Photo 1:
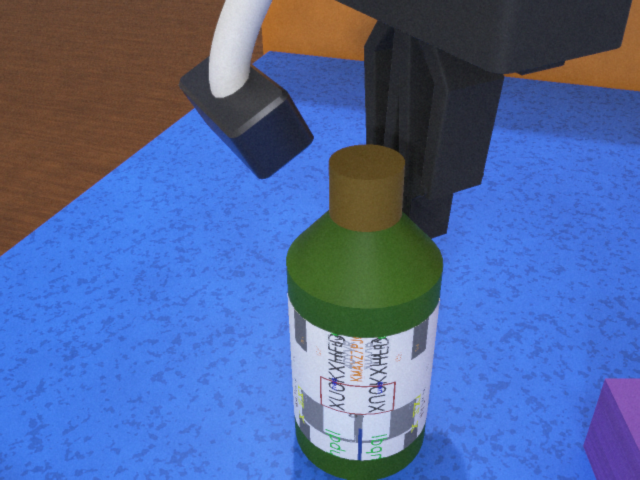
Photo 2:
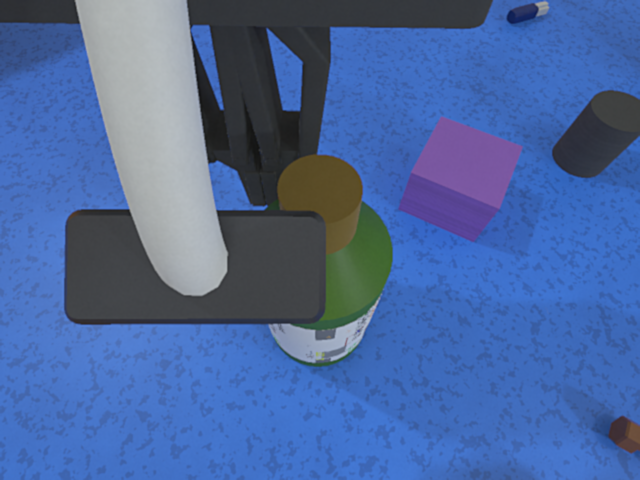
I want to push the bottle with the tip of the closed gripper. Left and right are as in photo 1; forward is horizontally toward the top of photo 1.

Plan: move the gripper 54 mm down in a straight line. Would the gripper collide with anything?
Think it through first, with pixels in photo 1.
Path of the gripper's tip: (416, 231) to (409, 317)
Height above the table: 84 mm to 30 mm
After 18 mm, a finger hits the bottle at (418, 230).
Answer: Yes
